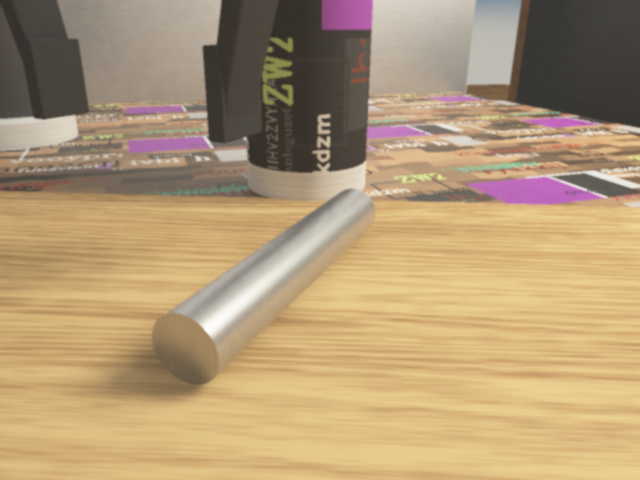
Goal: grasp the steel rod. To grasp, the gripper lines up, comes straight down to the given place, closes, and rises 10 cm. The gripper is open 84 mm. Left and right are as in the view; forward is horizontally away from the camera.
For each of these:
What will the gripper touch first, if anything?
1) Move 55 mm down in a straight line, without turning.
The table
